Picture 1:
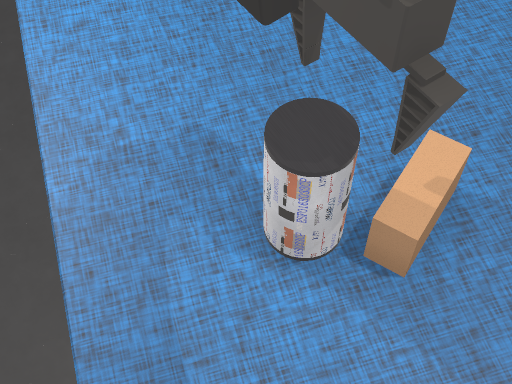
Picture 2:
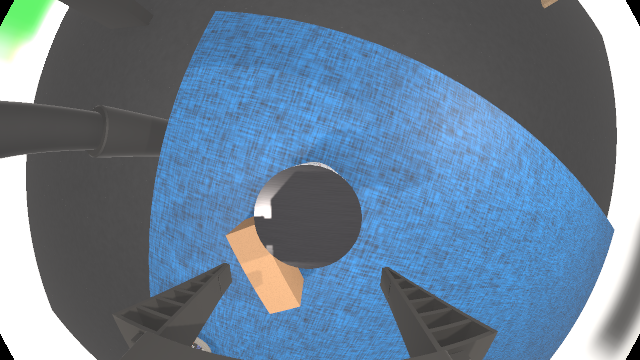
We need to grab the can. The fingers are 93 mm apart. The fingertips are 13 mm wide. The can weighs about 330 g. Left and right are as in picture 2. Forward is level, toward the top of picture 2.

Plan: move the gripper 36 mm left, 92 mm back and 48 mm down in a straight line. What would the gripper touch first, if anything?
Nothing
